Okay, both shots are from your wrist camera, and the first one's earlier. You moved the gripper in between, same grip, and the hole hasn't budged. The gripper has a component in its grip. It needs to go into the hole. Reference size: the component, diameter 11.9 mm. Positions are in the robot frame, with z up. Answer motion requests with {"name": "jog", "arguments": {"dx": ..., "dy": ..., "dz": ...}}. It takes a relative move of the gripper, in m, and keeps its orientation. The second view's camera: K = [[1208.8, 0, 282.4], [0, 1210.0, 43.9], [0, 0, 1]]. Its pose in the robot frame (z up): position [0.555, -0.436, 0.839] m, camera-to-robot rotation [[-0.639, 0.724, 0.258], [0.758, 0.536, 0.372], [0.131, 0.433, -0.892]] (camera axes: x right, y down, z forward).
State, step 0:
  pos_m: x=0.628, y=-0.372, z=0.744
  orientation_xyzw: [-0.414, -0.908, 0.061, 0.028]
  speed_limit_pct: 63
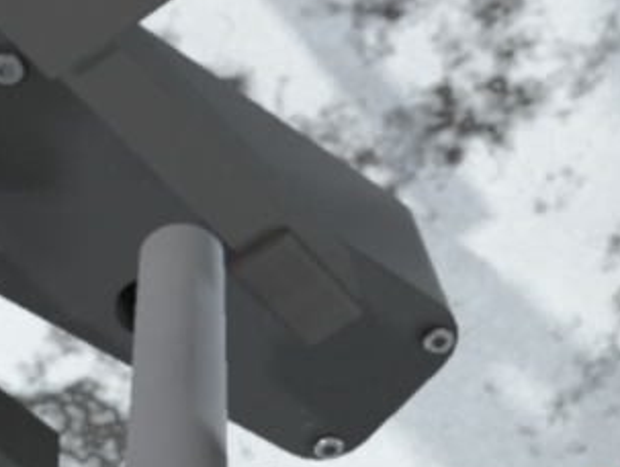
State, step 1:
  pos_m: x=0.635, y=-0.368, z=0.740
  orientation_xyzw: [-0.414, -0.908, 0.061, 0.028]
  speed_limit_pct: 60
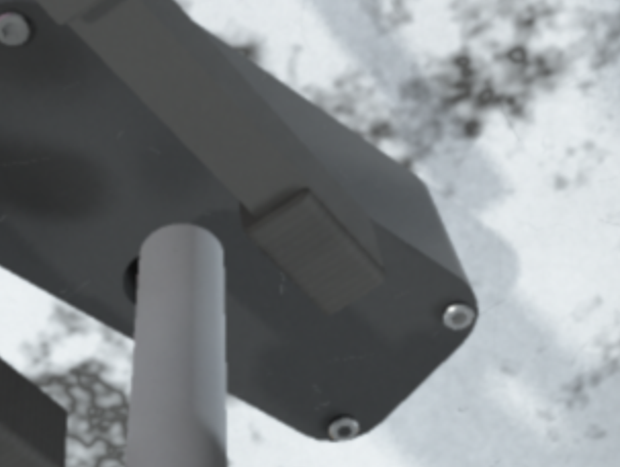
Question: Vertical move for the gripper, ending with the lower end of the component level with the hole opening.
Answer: {"name": "jog", "arguments": {"dx": 0.000, "dy": 0.000, "dz": -0.012}}
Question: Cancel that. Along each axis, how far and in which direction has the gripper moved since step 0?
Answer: x=0.007, y=0.004, z=-0.004
